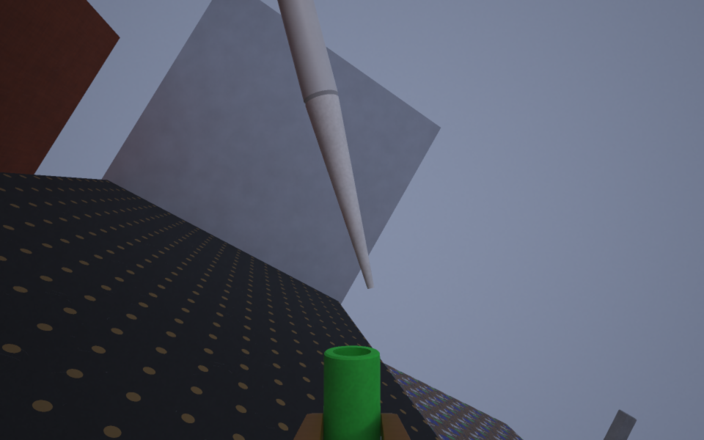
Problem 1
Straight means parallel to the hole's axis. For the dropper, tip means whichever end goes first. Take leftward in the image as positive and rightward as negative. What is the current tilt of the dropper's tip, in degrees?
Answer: -14.6°
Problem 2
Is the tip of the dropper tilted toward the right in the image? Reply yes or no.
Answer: yes
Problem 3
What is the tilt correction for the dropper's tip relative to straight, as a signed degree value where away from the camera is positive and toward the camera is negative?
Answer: -4.7°
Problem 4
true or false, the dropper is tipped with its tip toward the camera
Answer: false
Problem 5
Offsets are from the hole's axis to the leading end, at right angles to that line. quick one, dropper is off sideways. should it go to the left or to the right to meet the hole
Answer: to the left
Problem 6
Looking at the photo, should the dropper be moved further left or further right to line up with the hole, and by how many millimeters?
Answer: Further left, 4.5 mm
